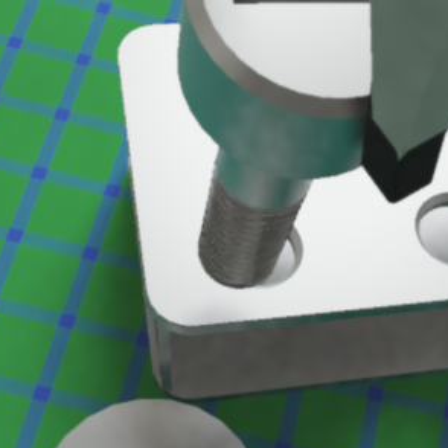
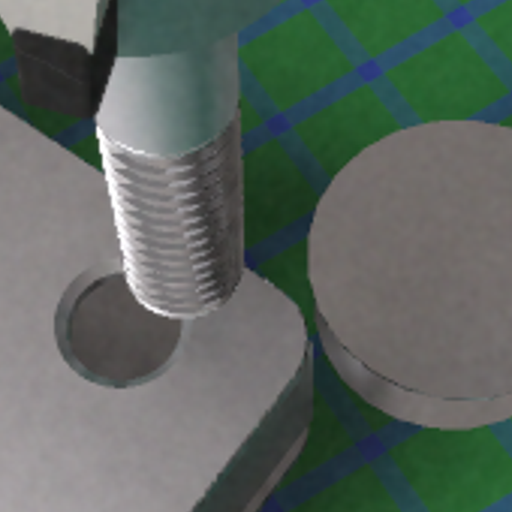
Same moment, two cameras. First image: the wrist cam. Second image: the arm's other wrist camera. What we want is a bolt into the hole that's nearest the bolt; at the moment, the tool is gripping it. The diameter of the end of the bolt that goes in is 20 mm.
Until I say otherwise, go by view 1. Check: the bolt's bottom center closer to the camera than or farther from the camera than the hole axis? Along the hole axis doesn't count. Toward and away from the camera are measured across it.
closer

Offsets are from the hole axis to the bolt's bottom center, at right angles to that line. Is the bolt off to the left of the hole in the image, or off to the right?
It's off to the left.

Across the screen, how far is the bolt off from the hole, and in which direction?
5.0 mm to the left

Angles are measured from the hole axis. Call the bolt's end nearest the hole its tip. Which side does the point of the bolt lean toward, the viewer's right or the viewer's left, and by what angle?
The viewer's left, 5°

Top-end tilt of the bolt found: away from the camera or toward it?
The top end is tilted 6° toward the camera.

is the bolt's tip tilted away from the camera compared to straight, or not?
yes

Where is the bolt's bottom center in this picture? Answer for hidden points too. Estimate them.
(236, 252)

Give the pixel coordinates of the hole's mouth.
(257, 247)

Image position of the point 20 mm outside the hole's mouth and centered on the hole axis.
(264, 206)

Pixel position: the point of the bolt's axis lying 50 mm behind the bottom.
(270, 149)

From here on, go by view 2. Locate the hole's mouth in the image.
(122, 321)

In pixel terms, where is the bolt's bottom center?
(183, 267)

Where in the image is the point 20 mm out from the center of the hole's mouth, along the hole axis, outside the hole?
(105, 277)

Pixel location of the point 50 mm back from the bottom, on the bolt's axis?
(162, 69)

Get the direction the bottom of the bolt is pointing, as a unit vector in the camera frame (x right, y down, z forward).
[0.10, 0.46, 0.88]

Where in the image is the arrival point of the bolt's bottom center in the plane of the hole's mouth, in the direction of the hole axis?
(192, 303)

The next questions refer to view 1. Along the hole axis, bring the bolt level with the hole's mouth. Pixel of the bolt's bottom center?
(233, 283)
